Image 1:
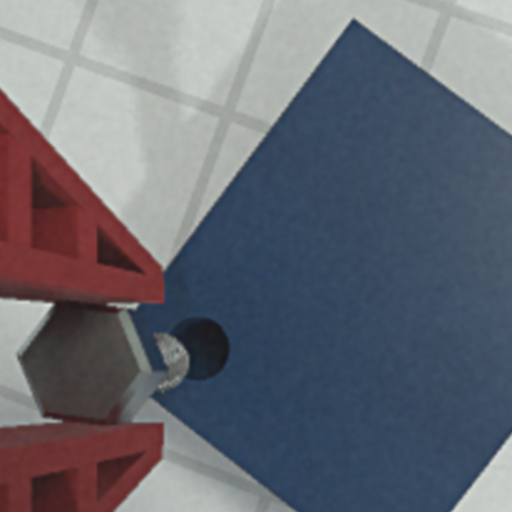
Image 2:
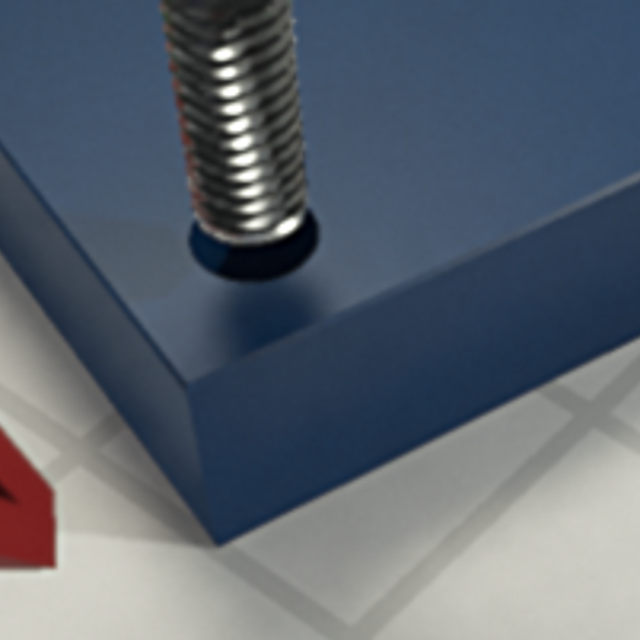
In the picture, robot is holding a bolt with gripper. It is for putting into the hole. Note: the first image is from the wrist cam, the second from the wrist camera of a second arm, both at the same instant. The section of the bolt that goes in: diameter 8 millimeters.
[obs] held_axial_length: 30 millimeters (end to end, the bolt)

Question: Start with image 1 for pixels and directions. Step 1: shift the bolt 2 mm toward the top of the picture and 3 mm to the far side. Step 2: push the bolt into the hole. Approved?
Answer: No. That move goes the wrong way. Tilt the bolt's rear end 2° to the far side, pivoting on its leading end. Shift the bolt 2 mm toward the top of the picture and 3 mm to the near side. Then guide it straight in.
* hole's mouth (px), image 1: (198, 348)
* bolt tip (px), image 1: (160, 362)
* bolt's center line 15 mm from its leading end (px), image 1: (126, 362)
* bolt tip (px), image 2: (250, 205)
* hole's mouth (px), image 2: (254, 236)
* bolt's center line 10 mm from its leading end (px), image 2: (234, 75)
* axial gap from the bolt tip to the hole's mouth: 6 mm
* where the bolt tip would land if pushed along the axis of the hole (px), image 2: (261, 275)
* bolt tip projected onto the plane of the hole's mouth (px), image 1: (174, 362)

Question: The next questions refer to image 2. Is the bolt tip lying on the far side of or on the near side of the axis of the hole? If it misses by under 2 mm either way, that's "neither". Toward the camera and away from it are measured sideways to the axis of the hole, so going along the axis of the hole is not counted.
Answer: near side

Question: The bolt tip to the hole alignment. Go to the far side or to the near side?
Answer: far side

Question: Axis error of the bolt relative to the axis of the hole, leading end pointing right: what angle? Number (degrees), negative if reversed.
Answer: -1

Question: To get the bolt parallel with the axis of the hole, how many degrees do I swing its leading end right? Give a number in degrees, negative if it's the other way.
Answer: 1
